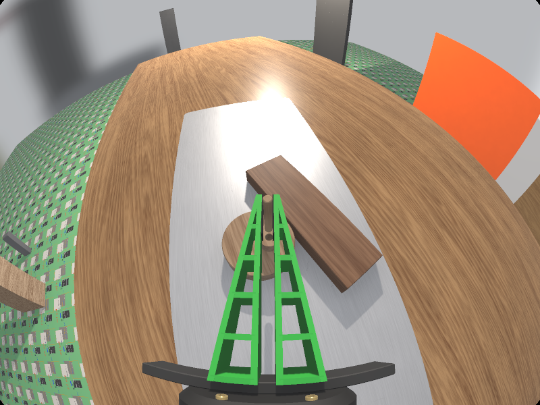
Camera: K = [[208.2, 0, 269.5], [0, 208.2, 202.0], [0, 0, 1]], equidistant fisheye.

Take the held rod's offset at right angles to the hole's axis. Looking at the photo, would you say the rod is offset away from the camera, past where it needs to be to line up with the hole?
Yes

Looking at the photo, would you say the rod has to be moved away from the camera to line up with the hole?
No

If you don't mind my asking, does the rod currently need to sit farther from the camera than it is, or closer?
closer

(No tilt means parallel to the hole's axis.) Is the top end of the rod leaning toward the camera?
Yes
